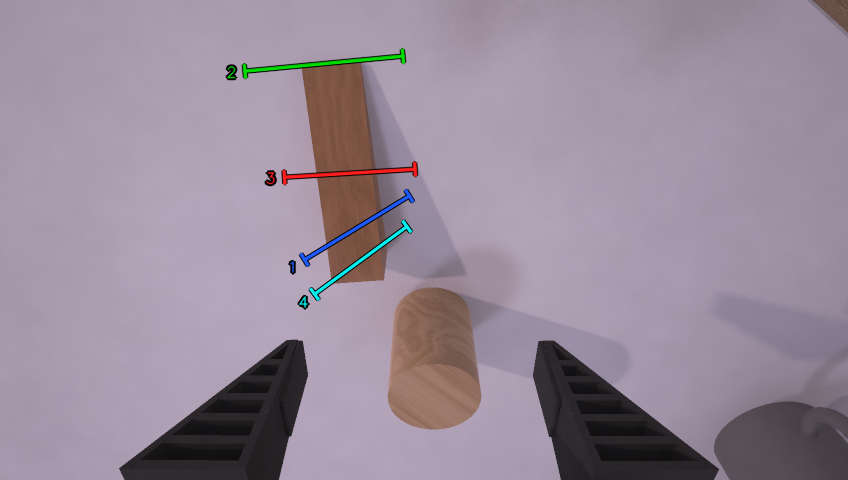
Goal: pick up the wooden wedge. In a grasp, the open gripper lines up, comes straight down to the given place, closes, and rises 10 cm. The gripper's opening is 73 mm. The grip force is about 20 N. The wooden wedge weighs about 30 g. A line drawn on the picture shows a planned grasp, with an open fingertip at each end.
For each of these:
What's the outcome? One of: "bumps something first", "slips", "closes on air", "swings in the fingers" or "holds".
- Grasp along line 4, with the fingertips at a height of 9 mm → slips
